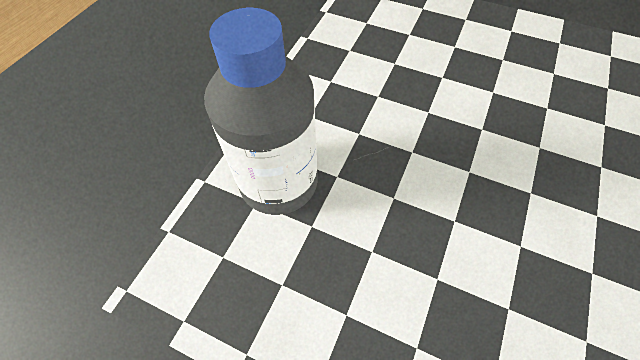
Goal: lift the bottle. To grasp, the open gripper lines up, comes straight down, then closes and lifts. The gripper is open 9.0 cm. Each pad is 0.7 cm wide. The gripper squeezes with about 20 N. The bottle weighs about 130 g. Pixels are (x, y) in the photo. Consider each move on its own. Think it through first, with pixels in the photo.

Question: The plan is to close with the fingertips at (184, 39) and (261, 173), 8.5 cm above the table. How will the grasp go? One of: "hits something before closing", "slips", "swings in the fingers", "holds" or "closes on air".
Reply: Way in: clear.
The fingers overlap it by 0.6 cm from their tips.
They meet a corner or a slope.
That's too steep for friction to hold.
Answer: slips

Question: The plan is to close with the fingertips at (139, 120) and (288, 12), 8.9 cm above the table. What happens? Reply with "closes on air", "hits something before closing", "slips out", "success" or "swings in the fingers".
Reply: Way in: clear.
The fingers overlap it by 0.3 cm from their tips.
They meet a corner or a slope.
That's too steep for friction to hold.
Answer: slips out

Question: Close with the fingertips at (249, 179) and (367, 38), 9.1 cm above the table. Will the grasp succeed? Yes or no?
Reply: Way in: clear.
Between the pads: nothing. They close 1.2 cm to the side of it.
Answer: No

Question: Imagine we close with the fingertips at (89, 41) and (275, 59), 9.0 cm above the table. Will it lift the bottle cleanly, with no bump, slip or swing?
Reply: Way in: a finger hits the bottle at (267, 21).
Answer: No
